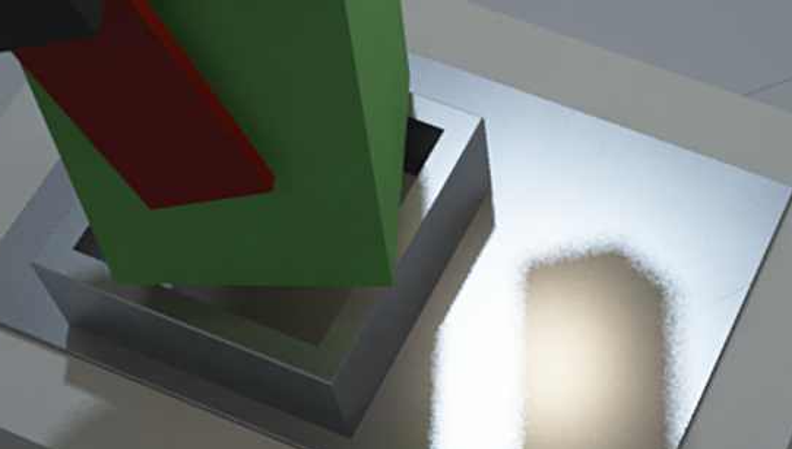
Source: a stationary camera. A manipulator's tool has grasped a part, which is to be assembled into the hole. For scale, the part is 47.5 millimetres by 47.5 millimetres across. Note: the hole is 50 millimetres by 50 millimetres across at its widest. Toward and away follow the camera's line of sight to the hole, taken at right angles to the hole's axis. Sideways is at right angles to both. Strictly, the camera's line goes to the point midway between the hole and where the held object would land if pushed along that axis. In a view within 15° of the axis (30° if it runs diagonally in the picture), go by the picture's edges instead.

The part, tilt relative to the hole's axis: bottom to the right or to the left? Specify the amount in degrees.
left, 3°

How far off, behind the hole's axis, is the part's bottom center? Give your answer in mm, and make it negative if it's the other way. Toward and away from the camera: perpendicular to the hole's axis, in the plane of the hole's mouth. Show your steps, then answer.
Bottom at [270, 178], hole at [262, 188]
Gap along the axis ≈ 4.2 mm
Pushed straight in, it lands at [274, 190]
Its miss has a component of 6.4 px toward the viewer
Scale that way ≈ 4.53 px/mm
Offset = 6.4 / 4.53 = 1.4 mm
Final answer: -1.4

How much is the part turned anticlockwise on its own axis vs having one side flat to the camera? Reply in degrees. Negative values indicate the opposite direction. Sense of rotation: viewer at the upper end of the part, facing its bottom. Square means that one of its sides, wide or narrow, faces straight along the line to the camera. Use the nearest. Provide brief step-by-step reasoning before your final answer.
Across its bottom, its midline runs from [141, 176] to [398, 179]
Square to the camera, that would run from [141, 207] to [395, 149]
So it's rolled about 18° clockwise
Final answer: -18

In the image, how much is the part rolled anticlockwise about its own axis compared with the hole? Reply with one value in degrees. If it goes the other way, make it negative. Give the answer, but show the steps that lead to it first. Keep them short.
Across its bottom, its midline runs from [141, 176] to [398, 179]
Matched to the hole, that would run from [159, 137] to [384, 220]
So it's rolled about 23° anticlockwise
Final answer: 23

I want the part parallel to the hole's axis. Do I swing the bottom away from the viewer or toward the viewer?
away

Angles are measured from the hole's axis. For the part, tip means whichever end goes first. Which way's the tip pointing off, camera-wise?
Toward the camera.
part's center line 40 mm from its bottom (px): [229, 21]
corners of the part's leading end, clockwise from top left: [160, 79], [406, 82], [389, 285], [120, 282]
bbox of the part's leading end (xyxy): [120, 79, 406, 285]
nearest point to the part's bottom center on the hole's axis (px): [257, 175]
